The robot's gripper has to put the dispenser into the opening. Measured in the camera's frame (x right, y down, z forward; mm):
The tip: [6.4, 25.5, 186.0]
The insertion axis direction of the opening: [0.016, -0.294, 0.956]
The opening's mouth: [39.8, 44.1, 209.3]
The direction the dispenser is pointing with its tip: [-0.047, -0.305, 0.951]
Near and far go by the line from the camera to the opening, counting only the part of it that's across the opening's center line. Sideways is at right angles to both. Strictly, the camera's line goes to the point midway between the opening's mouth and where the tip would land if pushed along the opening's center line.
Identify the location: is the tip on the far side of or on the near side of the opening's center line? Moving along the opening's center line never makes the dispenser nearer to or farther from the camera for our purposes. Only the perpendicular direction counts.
Near side
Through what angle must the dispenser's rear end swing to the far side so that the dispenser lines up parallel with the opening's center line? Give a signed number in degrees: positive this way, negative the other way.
-1
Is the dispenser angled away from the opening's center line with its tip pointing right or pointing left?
Left
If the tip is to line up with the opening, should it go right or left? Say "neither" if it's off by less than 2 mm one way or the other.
Right
